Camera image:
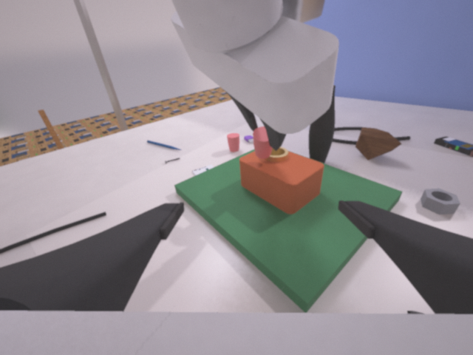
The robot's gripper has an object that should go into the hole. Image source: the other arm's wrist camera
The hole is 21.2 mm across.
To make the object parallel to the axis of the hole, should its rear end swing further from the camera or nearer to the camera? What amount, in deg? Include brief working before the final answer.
If it were straight, the object would be seen about 64° from end-on
It's seen about 43° from end-on
Its rear end leans 64 - 43 = 21° nearer to the camera, so its lower end points further from the camera
Answer: Further, 21 degrees
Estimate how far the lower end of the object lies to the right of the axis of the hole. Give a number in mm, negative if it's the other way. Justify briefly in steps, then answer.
Lower end at [263, 152], hole at [275, 151]
Gap along the axis ≈ 4.1 mm
Pushed straight in, it lands at [263, 156]
Its miss has a component of 12.5 px to the left
Scale that way ≈ 0.9 px/mm
Offset = 12.5 / 0.9 = 13.9 mm
Answer: -13.9
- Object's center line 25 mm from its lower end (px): [263, 135]
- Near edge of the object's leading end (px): [262, 158]
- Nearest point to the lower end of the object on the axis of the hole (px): [275, 148]
